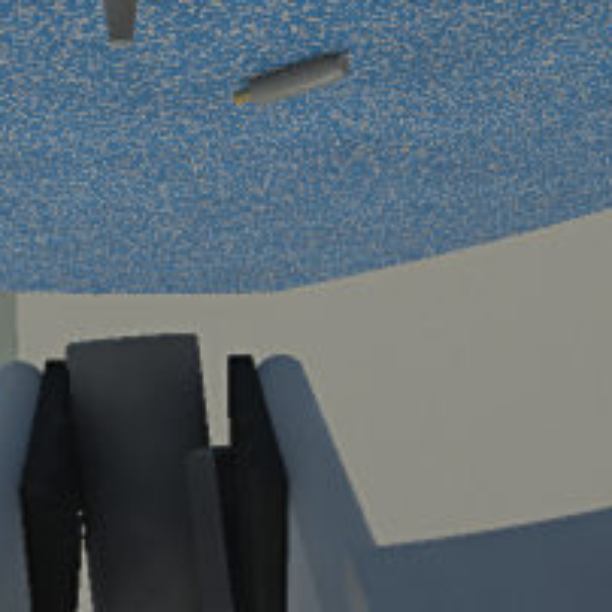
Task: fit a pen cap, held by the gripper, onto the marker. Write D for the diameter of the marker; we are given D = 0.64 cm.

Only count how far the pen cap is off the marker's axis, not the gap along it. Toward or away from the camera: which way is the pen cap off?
Away from the camera
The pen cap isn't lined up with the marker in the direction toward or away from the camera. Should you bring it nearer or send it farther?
Nearer
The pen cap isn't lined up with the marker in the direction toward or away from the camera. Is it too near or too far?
Too far
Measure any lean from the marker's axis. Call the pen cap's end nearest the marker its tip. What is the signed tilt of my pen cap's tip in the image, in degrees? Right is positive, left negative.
-3°
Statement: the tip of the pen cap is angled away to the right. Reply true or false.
false
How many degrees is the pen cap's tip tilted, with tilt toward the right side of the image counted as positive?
-3°
